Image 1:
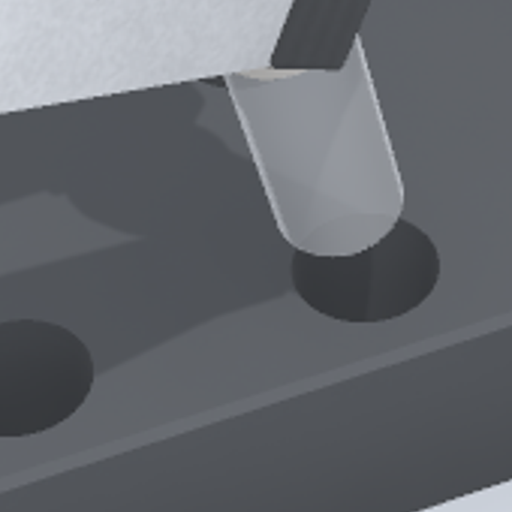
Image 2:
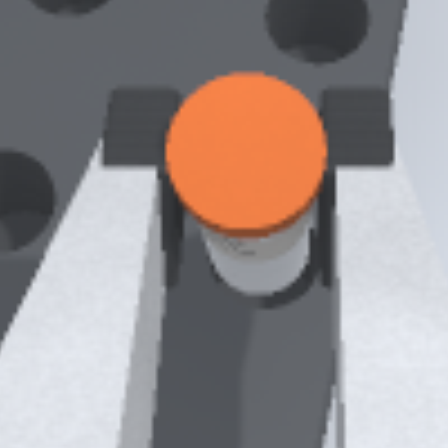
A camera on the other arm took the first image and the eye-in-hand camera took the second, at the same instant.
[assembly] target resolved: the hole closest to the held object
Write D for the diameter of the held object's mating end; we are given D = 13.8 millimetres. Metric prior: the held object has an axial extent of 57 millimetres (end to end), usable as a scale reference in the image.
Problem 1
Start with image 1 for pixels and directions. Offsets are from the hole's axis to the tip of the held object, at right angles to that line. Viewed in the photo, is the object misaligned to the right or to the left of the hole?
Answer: Left
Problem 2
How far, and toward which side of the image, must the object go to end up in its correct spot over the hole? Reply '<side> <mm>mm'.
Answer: right 2.1mm
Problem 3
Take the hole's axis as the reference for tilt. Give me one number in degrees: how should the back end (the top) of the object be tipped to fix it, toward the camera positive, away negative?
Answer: -4°
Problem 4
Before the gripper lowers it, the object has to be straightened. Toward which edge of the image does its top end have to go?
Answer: Right
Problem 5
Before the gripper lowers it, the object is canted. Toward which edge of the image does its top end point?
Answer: Left
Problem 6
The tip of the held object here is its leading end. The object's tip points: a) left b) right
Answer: b
